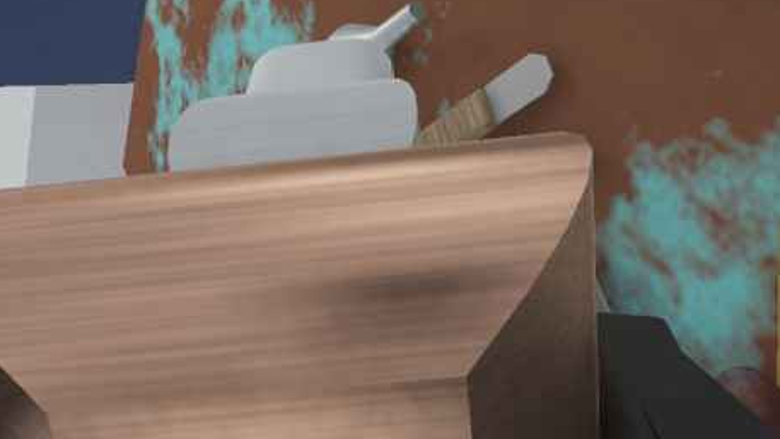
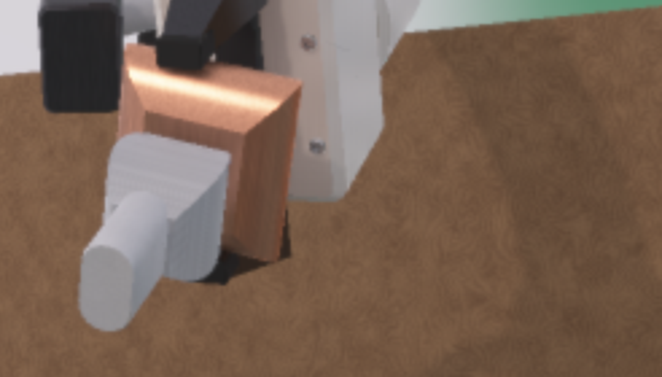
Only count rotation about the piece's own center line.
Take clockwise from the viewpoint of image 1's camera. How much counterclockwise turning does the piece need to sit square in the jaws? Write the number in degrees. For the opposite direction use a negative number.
-12

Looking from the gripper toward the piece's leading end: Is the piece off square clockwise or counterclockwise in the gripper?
Counterclockwise

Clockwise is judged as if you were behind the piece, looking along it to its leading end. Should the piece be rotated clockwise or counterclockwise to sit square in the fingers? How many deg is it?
Clockwise, 12°

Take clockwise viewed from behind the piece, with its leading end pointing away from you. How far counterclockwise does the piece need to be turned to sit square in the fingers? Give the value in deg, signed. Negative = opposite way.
-12
